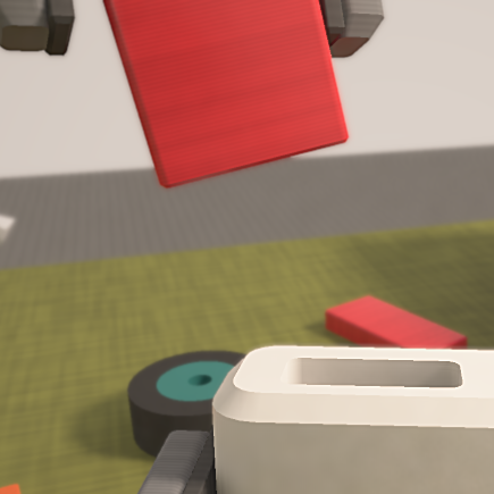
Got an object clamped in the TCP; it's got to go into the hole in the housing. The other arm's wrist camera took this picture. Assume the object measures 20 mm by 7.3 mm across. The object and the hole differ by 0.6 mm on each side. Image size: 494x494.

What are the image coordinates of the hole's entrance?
x=372, y=372
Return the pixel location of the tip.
x=255, y=162
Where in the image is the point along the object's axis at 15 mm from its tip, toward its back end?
x=215, y=15
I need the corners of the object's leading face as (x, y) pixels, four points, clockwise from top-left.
x=164, y=182, x=334, y=139, x=347, y=142, x=165, y=189
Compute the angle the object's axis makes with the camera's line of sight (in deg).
83°
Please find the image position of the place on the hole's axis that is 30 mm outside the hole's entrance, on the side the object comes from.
x=374, y=113
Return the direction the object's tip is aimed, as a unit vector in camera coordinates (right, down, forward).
[0.21, 0.93, 0.31]
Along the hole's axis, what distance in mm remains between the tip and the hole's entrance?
25 mm
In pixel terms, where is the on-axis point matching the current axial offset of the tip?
x=374, y=160
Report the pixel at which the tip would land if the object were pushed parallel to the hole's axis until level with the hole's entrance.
x=262, y=382
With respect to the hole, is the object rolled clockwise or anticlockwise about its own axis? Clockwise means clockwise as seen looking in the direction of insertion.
Anticlockwise
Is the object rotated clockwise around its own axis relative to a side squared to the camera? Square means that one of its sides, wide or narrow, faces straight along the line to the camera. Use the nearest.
No
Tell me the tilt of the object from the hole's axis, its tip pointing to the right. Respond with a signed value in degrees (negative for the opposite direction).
13
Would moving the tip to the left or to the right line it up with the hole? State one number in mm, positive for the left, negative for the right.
-13
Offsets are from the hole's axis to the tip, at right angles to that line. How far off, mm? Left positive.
13 mm
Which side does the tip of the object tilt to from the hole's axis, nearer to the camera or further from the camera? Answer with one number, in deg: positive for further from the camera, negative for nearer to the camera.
1
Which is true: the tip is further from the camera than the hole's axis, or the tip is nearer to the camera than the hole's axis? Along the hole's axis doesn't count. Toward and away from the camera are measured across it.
Nearer
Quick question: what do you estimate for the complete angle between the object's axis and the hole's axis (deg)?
13°
